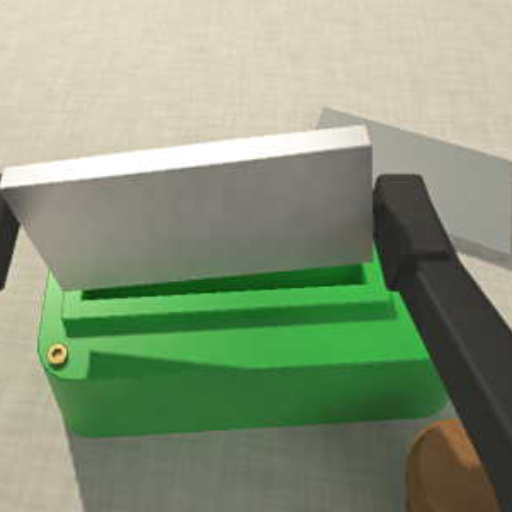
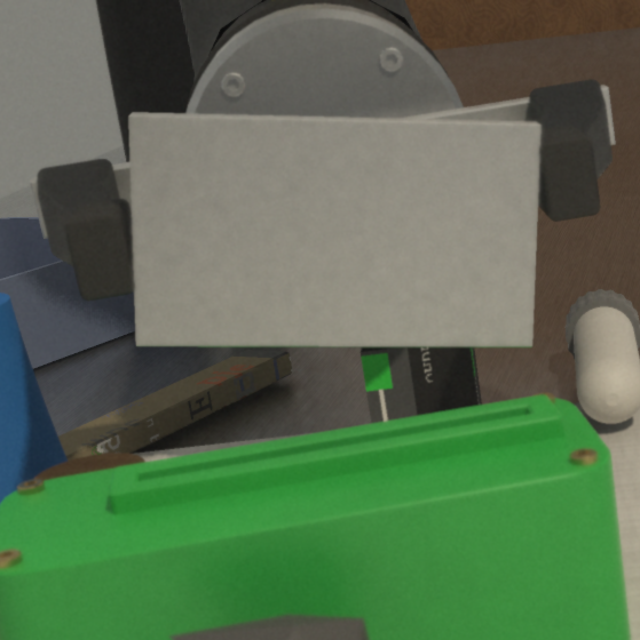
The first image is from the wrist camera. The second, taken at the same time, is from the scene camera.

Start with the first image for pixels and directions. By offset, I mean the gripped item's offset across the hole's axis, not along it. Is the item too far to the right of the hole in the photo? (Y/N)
N

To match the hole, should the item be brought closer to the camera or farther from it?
Farther

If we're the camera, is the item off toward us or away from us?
toward us

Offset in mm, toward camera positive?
5.8 mm

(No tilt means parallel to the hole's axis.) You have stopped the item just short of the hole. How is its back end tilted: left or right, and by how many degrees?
Left, 9.0°

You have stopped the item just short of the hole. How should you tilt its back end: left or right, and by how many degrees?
Right, 9.0°

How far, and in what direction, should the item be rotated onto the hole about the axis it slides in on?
2.6 degrees counterclockwise

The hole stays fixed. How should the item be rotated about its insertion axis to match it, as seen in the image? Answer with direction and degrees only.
counterclockwise 2.6 degrees
